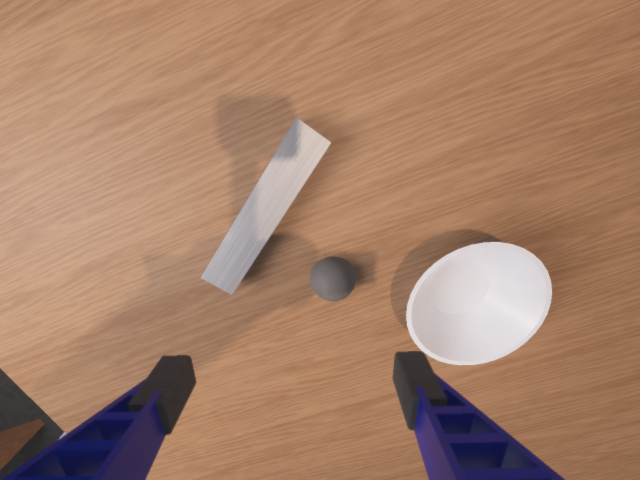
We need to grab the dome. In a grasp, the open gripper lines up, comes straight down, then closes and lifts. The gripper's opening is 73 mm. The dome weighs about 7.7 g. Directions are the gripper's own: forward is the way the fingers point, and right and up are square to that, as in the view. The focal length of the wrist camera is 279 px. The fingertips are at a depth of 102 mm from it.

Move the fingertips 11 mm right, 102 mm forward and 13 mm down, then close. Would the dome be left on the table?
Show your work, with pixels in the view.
Open fingertips: (270, 273) and (370, 271)
Their height above the table: 13 mm
Way in: clear.
The fingers overlap it by 5 mm from their tips.
They meet a corner or a slope.
That's too steep for friction to hold.
Answer: Yes

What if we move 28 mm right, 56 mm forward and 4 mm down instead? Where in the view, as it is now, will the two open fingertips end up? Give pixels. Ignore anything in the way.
(287, 296) and (417, 293)

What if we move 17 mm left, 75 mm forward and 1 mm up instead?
(217, 275) and (335, 273)

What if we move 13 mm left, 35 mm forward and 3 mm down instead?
(199, 318) and (348, 315)

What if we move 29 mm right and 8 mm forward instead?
(277, 352) and (462, 348)

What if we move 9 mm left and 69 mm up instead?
(121, 179) and (379, 175)

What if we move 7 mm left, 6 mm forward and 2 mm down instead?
(183, 362) and (371, 359)
